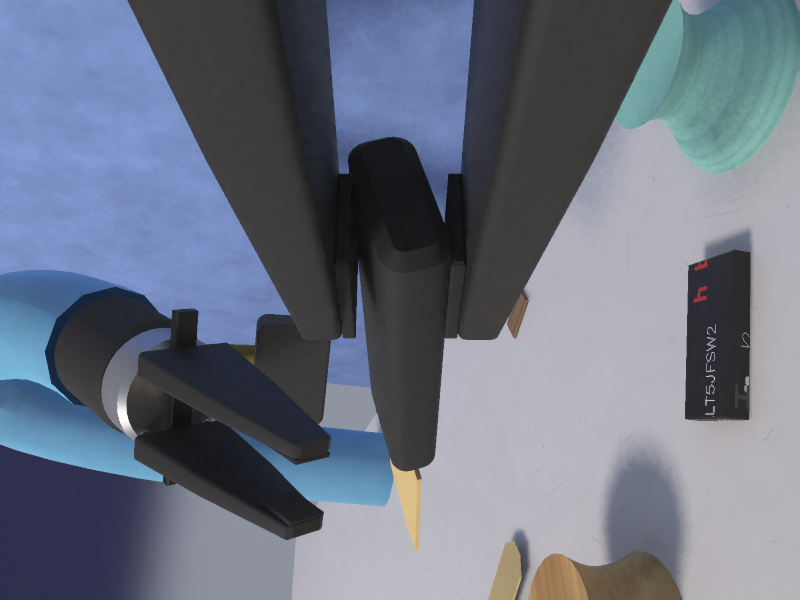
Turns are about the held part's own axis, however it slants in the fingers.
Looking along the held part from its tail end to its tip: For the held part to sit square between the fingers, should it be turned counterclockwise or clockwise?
Clockwise

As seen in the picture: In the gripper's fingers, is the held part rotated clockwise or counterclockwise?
Counterclockwise

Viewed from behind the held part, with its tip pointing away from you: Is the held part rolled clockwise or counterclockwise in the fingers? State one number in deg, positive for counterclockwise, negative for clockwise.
16

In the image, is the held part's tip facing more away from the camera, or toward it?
Away

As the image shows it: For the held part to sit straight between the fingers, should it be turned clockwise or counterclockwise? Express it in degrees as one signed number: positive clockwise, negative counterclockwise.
16
